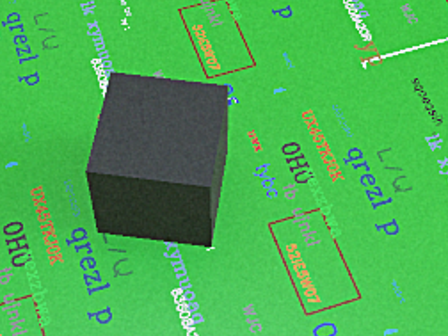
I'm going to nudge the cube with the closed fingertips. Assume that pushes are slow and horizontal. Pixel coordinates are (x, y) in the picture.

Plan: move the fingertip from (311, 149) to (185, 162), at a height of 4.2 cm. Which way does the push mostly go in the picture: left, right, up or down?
left

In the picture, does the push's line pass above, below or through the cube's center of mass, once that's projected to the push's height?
Below it

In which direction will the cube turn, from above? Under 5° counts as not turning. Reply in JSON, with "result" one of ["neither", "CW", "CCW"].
{"result": "CW"}
